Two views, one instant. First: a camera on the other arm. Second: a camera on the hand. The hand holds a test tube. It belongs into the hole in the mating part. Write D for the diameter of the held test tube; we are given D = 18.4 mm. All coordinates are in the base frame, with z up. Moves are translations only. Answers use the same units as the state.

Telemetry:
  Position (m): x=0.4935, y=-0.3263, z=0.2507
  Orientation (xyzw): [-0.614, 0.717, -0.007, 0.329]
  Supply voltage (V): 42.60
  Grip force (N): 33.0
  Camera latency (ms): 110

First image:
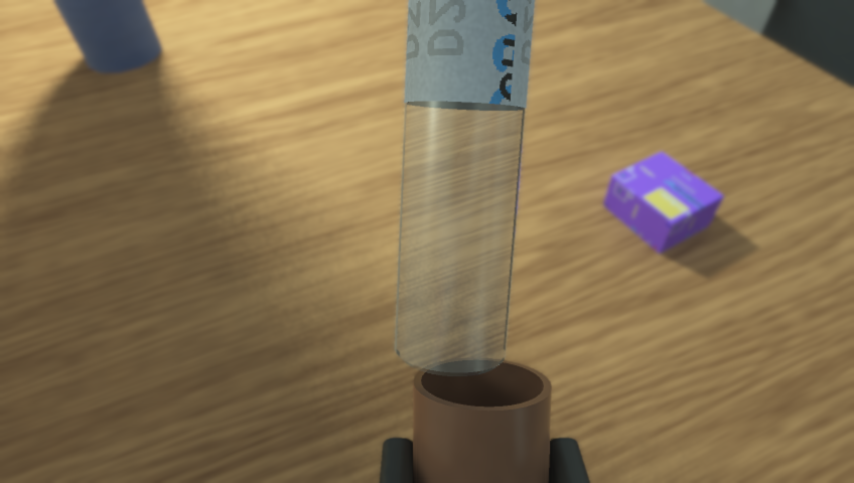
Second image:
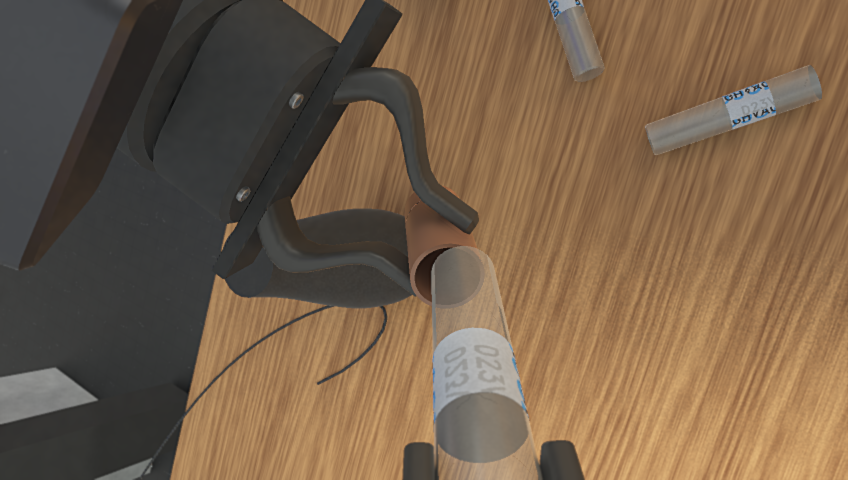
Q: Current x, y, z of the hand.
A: x=0.4935, y=-0.3263, z=0.2507
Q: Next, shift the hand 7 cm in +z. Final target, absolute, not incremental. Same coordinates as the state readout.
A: x=0.4935, y=-0.3263, z=0.3207
